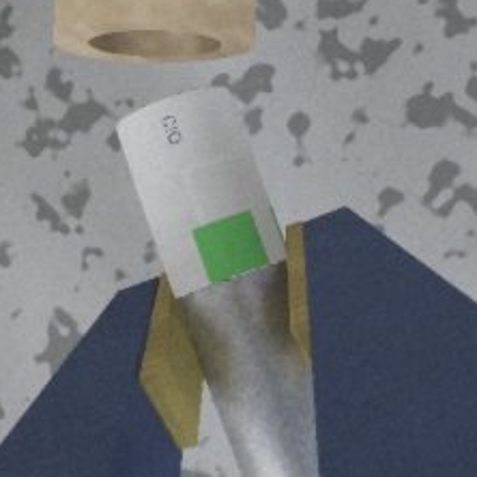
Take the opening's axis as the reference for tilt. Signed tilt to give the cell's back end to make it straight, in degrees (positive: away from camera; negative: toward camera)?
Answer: +6°

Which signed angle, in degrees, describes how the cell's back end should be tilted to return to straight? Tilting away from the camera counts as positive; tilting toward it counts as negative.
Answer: +6°

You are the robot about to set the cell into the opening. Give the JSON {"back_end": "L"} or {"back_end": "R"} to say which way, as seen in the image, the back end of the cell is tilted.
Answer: {"back_end": "R"}

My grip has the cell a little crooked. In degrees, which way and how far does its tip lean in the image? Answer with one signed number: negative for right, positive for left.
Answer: 19°

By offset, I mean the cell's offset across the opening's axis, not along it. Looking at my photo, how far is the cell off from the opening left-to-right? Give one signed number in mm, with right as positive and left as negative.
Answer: +2 mm

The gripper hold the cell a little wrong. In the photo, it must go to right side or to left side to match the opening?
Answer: Left side

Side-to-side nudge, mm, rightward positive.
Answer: -2 mm
